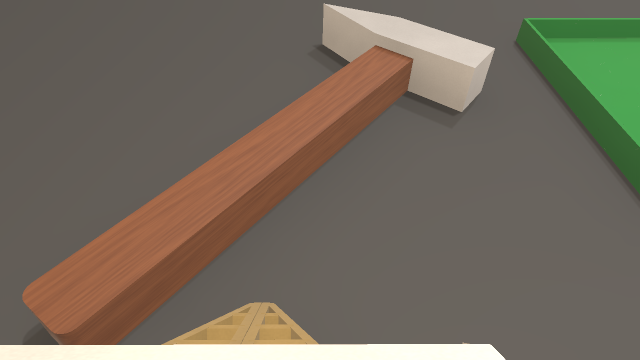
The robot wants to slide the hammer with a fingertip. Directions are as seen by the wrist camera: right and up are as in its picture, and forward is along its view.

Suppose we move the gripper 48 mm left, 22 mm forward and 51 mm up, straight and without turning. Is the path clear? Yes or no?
No

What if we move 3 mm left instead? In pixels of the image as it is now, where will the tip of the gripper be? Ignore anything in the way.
[254, 312]
